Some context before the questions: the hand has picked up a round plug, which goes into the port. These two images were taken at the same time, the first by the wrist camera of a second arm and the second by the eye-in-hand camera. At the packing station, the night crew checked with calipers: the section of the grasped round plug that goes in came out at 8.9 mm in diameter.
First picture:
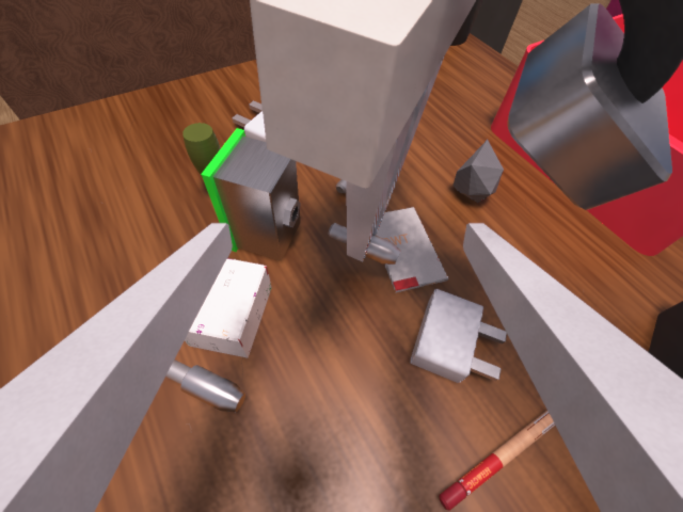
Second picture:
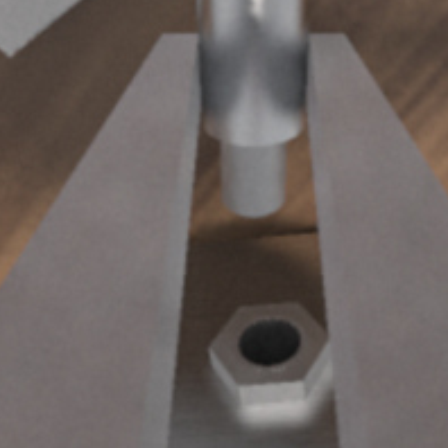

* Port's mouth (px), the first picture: (294, 214)
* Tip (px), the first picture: (330, 229)
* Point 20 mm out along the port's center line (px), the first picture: (326, 223)
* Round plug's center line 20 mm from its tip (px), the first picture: (361, 242)
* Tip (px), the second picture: (253, 204)
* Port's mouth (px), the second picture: (269, 342)
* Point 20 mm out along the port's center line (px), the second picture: (254, 239)
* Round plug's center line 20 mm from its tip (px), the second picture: (253, 78)
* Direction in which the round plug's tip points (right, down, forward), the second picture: [0.00, 0.88, 0.48]
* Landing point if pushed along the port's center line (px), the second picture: (269, 320)
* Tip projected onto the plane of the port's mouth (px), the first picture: (295, 218)

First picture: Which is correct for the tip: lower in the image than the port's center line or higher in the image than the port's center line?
Lower

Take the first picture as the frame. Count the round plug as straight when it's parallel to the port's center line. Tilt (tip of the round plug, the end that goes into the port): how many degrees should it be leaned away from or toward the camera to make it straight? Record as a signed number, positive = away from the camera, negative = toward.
-2°

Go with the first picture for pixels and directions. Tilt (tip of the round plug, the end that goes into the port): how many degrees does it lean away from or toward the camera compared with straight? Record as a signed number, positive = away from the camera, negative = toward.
2°

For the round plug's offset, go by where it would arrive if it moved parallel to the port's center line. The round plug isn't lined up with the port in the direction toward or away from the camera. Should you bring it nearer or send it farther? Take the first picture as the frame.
Nearer

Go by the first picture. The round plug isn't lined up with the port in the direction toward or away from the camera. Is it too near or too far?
Too far
